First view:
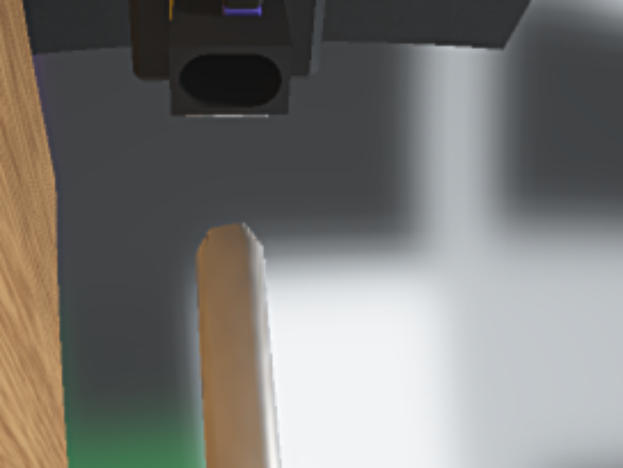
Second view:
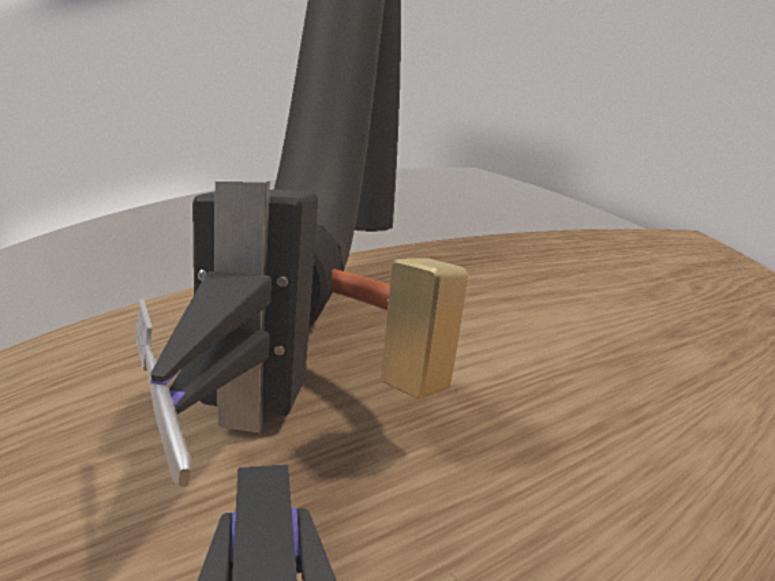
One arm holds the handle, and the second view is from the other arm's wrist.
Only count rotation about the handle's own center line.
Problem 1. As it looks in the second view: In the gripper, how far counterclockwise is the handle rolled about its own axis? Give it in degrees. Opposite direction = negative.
-10

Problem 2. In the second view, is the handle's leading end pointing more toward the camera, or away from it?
Toward

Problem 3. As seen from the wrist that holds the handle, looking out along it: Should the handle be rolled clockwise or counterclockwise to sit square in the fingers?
Clockwise

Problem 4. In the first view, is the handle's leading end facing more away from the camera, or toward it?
Away

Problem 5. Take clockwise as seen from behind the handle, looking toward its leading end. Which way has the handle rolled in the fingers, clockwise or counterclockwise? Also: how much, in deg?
Counterclockwise, 10 deg
